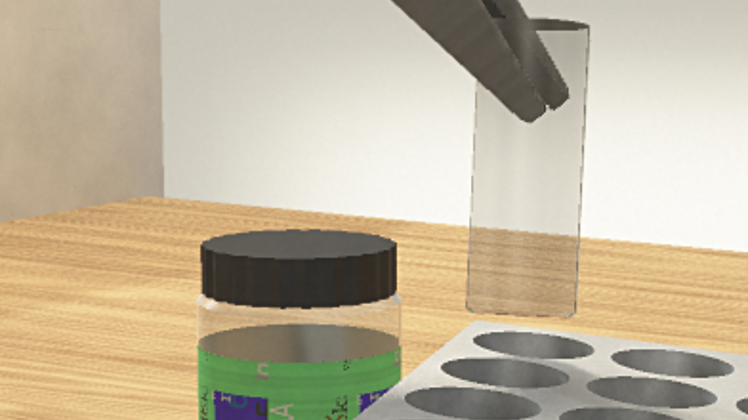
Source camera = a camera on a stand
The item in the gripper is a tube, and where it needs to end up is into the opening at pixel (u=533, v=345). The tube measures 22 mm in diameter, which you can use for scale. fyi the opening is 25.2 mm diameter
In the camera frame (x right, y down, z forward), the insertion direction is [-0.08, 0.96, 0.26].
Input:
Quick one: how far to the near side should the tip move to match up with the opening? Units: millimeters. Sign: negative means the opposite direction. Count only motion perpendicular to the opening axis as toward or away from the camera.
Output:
-16.9
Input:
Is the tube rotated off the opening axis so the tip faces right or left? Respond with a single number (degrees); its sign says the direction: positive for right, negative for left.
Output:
+2.6
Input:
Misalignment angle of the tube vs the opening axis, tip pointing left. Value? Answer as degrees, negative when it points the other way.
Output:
-2.6
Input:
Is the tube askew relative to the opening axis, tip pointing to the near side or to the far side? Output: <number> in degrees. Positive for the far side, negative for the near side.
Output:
-10.8
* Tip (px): (520, 315)
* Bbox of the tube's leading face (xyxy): [471, 313, 570, 317]
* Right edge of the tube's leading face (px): (570, 317)
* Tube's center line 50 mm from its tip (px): (532, 59)
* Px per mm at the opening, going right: 4.9
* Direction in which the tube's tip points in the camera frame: [-0.04, 1.00, 0.07]
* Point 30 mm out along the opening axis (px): (547, 200)
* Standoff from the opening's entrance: 9.2 mm
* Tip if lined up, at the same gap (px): (538, 300)
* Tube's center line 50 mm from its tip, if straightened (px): (544, 60)
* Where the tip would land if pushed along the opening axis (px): (516, 361)
